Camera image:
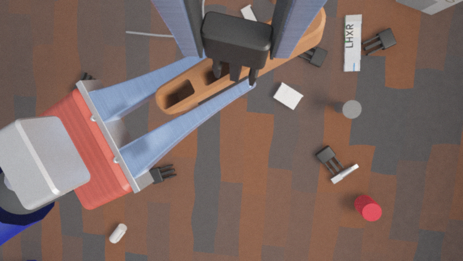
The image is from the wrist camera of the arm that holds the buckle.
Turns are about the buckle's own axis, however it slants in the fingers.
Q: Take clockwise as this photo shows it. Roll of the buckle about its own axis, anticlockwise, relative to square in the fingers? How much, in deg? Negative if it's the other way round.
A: -12.6
